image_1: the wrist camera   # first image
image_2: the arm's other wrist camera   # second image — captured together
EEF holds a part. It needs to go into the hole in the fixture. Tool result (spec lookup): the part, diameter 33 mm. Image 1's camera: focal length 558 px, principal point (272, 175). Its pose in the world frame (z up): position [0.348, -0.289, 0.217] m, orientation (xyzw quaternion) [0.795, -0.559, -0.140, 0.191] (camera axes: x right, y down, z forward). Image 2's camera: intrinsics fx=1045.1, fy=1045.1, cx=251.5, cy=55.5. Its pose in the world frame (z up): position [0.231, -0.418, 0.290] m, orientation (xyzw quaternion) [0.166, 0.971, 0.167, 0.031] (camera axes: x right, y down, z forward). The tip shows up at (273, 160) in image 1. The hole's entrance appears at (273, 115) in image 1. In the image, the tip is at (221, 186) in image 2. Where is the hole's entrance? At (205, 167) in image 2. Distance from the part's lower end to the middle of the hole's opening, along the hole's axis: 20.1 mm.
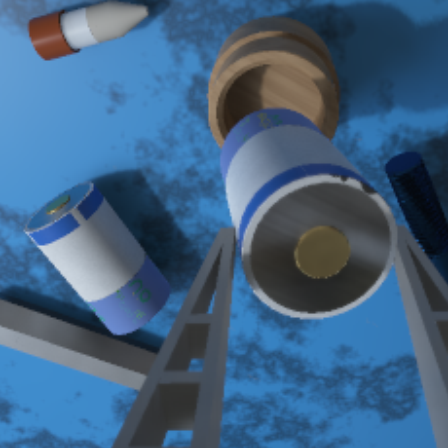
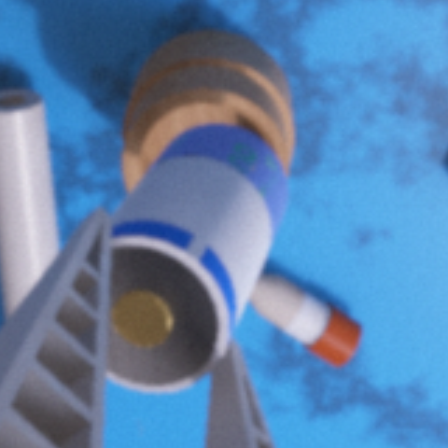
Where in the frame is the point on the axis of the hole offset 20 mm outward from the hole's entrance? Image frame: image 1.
(273, 139)
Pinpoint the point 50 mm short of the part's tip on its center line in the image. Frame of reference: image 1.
(309, 228)
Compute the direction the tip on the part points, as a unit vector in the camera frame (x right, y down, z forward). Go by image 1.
[-0.16, -0.33, 0.93]
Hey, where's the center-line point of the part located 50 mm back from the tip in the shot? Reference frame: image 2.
(160, 288)
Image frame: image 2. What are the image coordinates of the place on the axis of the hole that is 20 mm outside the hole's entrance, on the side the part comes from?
(201, 202)
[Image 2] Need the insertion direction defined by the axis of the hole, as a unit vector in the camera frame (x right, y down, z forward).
[0.00, -0.33, 0.94]
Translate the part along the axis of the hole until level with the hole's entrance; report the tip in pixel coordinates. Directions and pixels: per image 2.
(224, 151)
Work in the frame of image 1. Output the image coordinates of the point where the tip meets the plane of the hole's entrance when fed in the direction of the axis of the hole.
(274, 134)
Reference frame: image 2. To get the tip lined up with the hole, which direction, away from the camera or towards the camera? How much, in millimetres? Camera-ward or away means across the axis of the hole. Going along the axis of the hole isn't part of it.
away, 4.9 mm
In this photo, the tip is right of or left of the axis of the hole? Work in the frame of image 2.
right
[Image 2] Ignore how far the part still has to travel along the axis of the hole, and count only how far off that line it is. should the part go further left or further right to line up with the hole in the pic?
further left
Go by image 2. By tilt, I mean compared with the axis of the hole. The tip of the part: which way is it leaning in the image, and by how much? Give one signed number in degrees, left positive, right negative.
-12°
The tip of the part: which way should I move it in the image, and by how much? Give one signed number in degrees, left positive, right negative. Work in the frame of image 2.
12°
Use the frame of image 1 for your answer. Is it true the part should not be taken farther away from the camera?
Yes
